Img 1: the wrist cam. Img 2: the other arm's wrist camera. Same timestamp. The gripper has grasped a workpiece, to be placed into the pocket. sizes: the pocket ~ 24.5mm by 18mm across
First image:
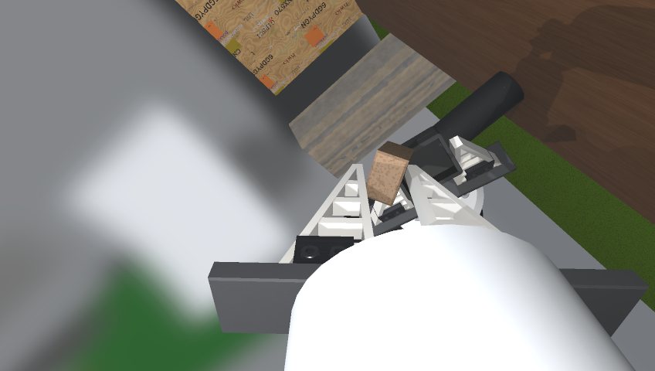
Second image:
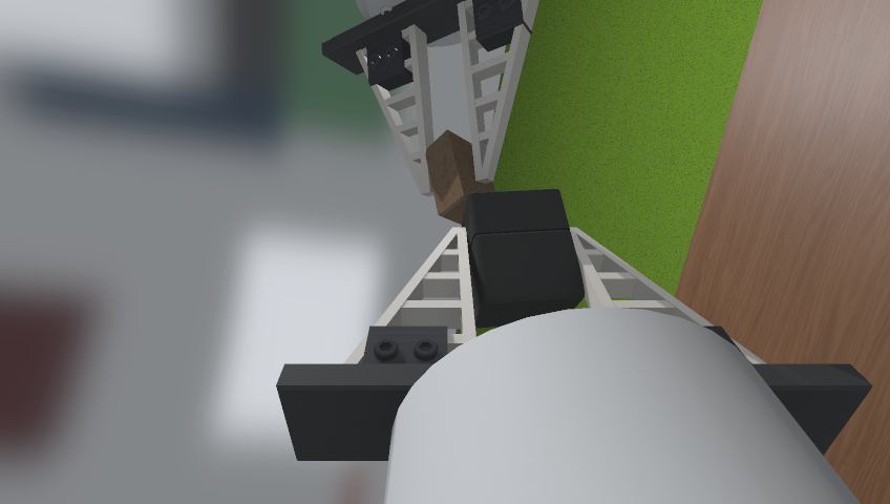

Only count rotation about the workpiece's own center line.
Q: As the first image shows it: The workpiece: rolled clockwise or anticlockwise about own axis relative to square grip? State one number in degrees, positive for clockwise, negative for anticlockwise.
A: 16
